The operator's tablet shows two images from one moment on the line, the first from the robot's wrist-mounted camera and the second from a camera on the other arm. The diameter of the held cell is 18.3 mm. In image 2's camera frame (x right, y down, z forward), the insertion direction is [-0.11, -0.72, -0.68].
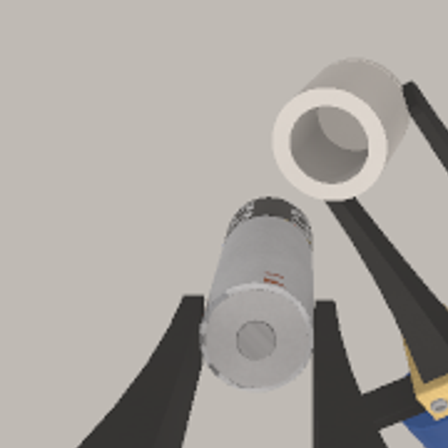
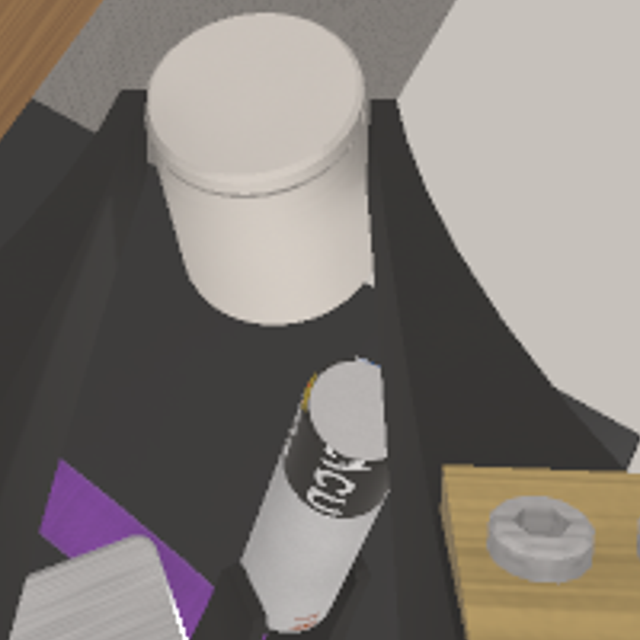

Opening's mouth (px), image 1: (328, 145)
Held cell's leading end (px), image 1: (269, 238)
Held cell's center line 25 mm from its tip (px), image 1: (265, 270)
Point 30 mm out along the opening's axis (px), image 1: (295, 186)
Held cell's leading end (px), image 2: (361, 409)
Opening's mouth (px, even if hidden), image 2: (281, 237)
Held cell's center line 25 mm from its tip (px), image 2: (329, 483)
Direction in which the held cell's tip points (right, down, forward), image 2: [0.18, -0.71, -0.68]
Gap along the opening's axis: 36.1 mm
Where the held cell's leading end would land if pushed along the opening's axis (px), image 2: (340, 277)
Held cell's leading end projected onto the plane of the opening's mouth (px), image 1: (312, 183)
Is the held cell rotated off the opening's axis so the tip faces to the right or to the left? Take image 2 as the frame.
Right
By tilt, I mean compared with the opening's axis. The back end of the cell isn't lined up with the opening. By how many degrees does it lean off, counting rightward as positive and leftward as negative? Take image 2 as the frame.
-17°
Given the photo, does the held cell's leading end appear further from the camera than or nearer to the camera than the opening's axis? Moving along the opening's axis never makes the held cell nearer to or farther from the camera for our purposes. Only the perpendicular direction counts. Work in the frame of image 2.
Nearer
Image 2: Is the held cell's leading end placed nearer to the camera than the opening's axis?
Yes
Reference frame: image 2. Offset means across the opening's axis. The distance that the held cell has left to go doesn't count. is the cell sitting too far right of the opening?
yes
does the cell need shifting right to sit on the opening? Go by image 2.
no
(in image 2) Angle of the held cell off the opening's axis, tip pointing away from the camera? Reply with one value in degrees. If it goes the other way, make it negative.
-3
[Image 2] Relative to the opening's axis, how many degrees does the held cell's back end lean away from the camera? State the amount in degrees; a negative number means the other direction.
3
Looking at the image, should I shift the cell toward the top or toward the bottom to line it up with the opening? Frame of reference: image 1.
Shift it toward the top of the image.
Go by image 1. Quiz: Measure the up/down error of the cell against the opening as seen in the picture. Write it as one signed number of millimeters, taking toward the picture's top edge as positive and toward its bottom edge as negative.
-10.2 mm
